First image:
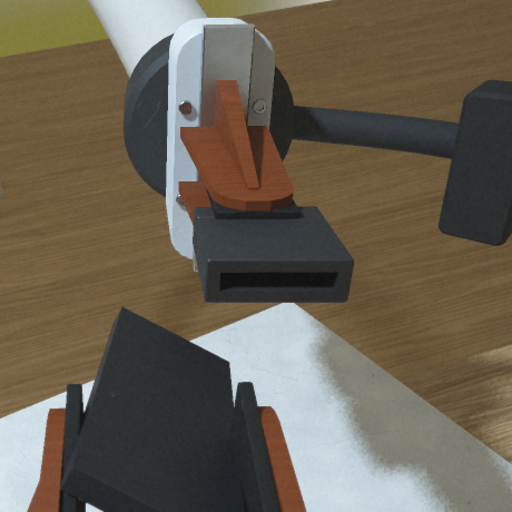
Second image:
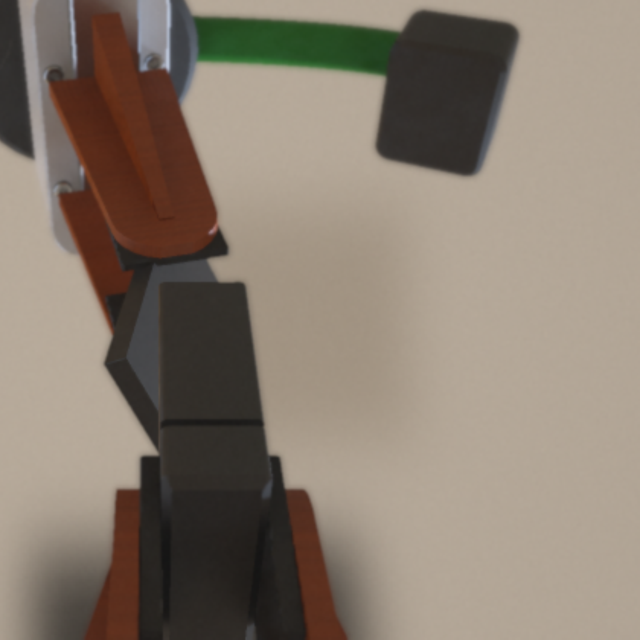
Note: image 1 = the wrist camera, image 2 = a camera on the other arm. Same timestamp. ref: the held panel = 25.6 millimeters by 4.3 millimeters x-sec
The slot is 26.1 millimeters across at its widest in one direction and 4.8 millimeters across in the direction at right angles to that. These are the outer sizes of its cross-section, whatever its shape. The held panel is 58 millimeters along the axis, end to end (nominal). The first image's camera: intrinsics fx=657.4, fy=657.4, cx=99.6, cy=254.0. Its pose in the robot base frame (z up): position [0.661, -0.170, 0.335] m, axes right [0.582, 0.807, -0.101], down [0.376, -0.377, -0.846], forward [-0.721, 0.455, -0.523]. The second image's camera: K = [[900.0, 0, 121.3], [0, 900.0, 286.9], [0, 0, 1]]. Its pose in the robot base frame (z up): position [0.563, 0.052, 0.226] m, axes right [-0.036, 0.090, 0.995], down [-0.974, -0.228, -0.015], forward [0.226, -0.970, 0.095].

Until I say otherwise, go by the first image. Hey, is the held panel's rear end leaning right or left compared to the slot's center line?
Left

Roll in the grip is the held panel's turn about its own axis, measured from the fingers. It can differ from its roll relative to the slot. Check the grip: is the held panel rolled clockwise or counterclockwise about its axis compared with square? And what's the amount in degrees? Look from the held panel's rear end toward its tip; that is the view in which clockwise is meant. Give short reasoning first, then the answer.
Across its tip, its midline runs from [117, 314] to [224, 369]
Square in the fingers, that would run from [111, 339] to [232, 344]
So it's rolled about 27° clockwise
Answer: Clockwise, 27 deg

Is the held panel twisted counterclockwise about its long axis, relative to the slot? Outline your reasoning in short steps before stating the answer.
Across its tip, its midline runs from [117, 314] to [224, 369]
Matched to the slot, that would run from [111, 338] to [232, 345]
So it's rolled about 27° clockwise
Answer: No

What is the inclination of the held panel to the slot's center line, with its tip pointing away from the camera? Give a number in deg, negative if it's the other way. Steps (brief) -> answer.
If it were straight, the held panel would be seen about 34° from end-on
It's seen about 24° from end-on
Its rear end leans 34 - 24 = 10° toward the camera, so its tip points away from the camera
Answer: +10
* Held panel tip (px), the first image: [171, 342]
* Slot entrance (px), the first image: [278, 281]
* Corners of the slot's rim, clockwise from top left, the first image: [220, 272], [338, 272], [335, 291], [219, 291]
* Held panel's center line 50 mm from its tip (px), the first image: [156, 486]
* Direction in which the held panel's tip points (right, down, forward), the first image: [0.14, -0.28, 0.95]
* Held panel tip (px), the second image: [148, 418]
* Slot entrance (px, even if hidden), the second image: [198, 370]
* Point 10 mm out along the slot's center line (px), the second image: [195, 323]
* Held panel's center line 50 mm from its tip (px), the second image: [186, 264]
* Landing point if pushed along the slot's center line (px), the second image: [148, 482]
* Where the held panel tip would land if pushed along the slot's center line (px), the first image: [167, 309]

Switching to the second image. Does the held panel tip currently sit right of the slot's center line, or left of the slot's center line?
Left

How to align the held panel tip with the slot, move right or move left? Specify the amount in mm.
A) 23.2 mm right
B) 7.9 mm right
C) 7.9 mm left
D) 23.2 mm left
B
